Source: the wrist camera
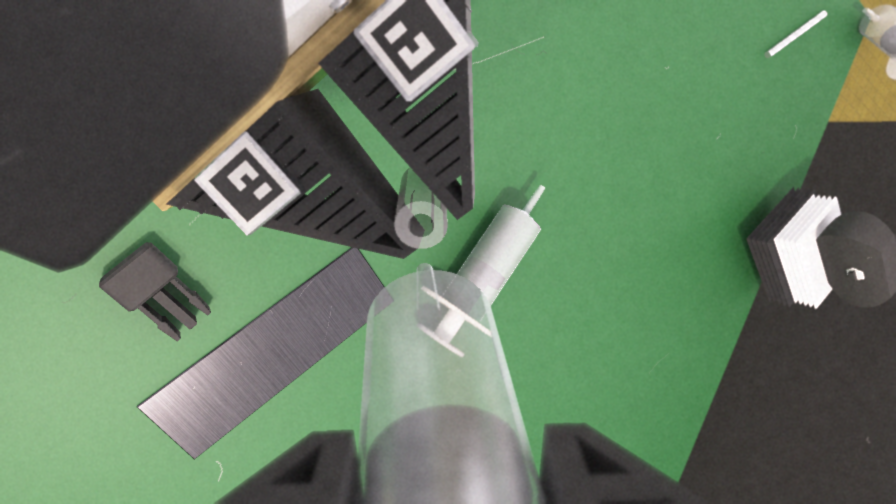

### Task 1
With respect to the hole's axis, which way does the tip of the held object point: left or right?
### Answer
left
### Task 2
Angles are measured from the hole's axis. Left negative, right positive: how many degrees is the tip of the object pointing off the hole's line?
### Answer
-4°
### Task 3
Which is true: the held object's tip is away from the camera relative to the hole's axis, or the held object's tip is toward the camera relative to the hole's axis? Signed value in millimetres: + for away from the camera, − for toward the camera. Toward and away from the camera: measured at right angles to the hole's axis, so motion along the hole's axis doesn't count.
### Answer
1.6
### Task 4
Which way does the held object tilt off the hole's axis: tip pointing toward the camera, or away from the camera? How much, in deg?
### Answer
away, 1 degree
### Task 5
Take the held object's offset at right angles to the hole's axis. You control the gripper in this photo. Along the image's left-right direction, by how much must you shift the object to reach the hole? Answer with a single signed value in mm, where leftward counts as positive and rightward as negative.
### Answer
+1.1 mm
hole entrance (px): (421, 225)
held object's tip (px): (424, 269)
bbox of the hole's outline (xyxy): [408, 213, 434, 237]
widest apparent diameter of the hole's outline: 26 px
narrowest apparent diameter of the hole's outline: 23 px
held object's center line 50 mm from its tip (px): (447, 487)
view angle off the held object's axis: 31 degrees
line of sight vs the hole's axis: 26 degrees
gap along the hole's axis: 16.3 mm
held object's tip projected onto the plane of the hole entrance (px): (425, 232)
